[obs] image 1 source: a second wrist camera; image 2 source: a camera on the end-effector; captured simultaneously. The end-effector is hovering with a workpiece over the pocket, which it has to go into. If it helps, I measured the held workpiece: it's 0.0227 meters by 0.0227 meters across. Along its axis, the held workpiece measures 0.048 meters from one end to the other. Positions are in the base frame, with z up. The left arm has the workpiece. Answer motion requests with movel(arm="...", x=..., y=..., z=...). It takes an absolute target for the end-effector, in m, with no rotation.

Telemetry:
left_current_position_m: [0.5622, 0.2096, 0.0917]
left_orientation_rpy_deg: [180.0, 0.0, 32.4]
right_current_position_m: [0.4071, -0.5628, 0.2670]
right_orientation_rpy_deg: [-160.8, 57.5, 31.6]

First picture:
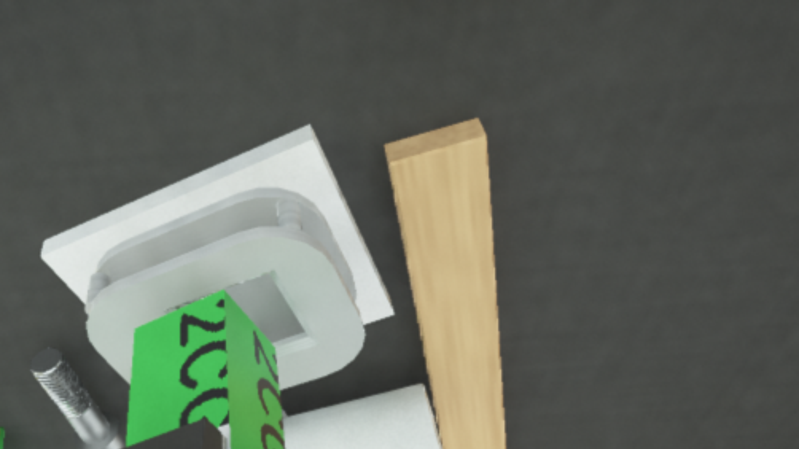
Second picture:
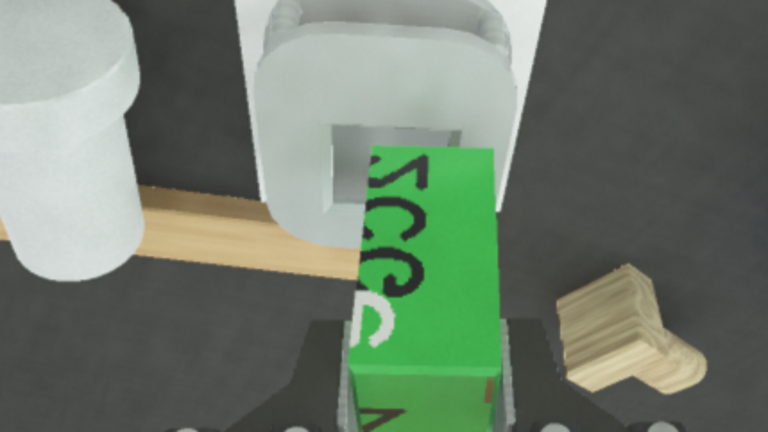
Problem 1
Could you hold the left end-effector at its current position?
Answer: movel(arm="left", x=0.5622, y=0.2096, z=0.0917)
